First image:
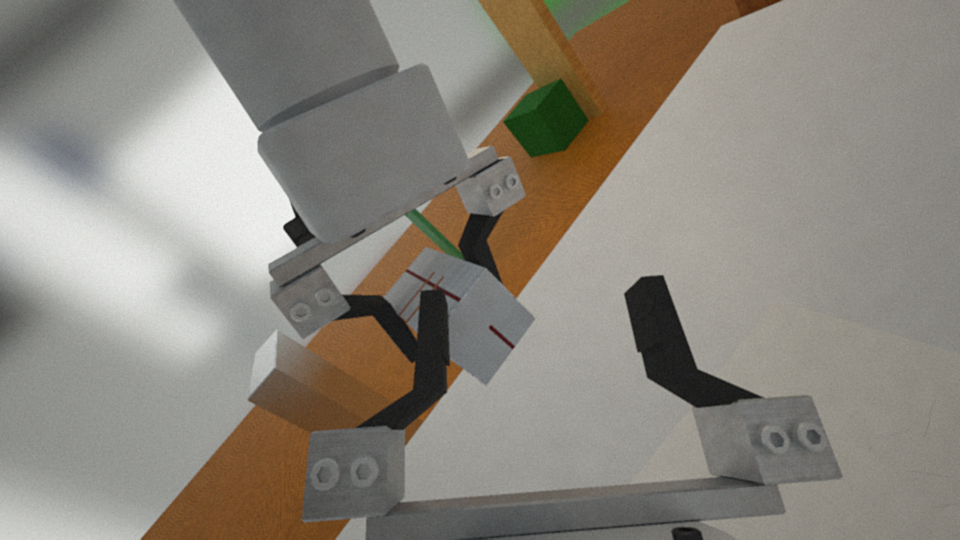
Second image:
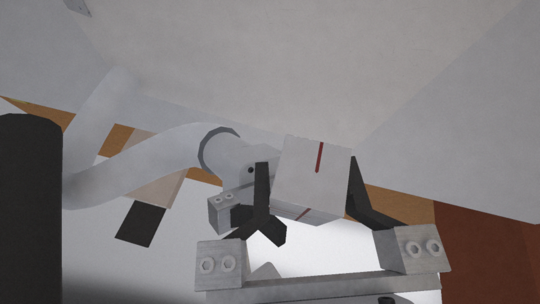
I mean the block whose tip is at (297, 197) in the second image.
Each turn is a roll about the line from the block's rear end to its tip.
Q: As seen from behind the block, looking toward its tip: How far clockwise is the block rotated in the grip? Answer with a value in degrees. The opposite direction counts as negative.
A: 18.4

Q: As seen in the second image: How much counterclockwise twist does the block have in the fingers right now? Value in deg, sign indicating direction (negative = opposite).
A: -18.4
